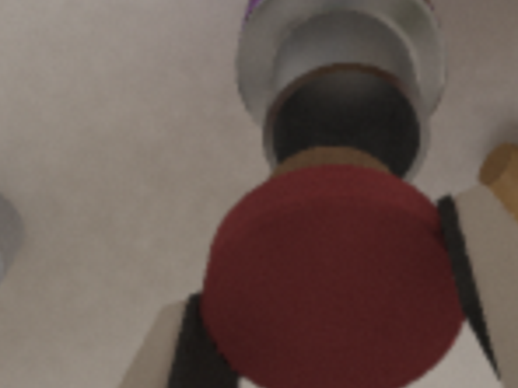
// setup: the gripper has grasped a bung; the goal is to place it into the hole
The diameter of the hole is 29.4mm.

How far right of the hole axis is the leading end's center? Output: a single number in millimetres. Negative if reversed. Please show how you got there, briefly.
Leading end at (330, 211), hole at (346, 139)
Gap along the axis ≈ 16.2 mm
Pushed straight in, it lands at (329, 168)
Its miss has a component of 17.6 px left
Scale that way ≈ 5.04 px/mm
Offset = 17.6 / 5.04 = 3.5 mm
=> -3.5

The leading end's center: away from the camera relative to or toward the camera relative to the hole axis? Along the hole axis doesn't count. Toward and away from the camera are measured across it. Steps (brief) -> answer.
Leading end at (330, 211), hole at (346, 139)
Gap along the axis ≈ 16.2 mm
Pushed straight in, it lands at (329, 168)
Its miss has a component of 27.8 px away from the camera
Scale that way ≈ 4.37 px/mm
Offset = 27.8 / 4.37 = 6.4 mm
=> away

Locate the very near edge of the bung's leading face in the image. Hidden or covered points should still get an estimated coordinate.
(327, 146)

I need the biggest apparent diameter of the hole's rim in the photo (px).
149

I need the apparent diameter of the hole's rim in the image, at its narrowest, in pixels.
130

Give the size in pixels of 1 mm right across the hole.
5.1

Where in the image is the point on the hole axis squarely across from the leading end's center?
(349, 180)

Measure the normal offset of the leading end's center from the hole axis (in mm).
7.3

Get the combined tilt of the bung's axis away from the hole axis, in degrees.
3
